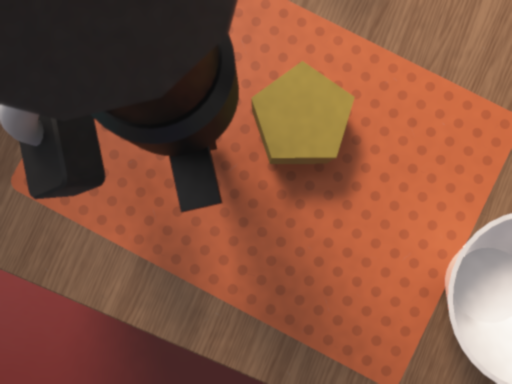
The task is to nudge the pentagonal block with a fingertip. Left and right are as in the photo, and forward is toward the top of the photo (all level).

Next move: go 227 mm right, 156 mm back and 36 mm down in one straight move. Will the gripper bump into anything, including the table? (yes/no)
yes
